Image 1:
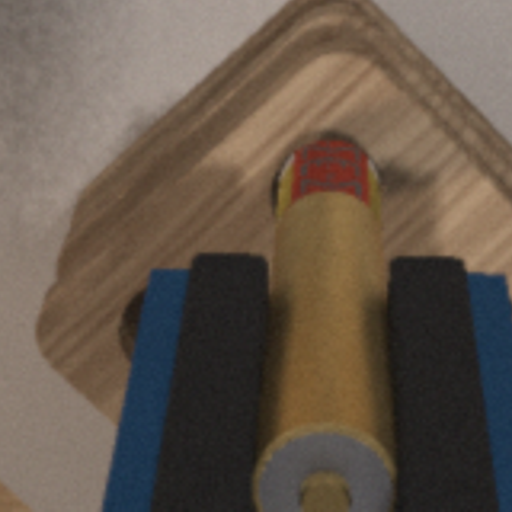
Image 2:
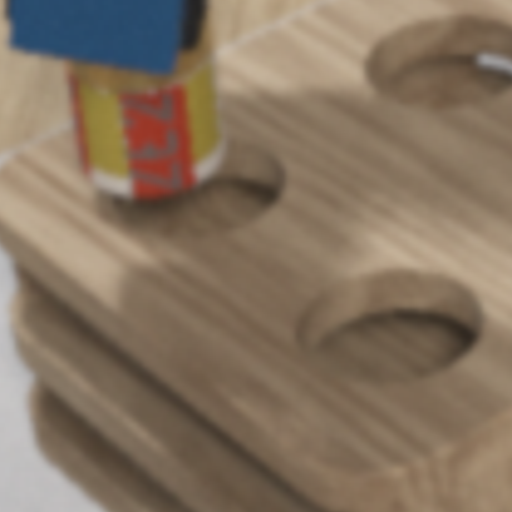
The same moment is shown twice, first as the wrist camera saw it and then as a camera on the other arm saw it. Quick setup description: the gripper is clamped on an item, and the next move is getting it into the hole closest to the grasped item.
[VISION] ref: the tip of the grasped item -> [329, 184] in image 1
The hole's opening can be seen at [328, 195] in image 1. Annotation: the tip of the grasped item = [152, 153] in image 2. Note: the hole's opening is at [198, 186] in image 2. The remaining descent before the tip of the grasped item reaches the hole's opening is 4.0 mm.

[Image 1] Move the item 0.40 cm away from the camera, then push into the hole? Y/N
No. Swing the item's tail end 3° right and 2° towards the camera, pivoting on its tip. Then make that move, and guide it straight in.
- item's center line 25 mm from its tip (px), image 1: [327, 307]
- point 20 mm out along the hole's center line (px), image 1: [335, 281]
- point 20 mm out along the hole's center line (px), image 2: [170, 9]
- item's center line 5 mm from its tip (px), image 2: [147, 111]
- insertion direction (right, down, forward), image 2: [0.13, 0.79, 0.60]
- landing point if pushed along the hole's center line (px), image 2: [158, 187]
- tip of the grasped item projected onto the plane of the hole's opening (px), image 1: [328, 169]
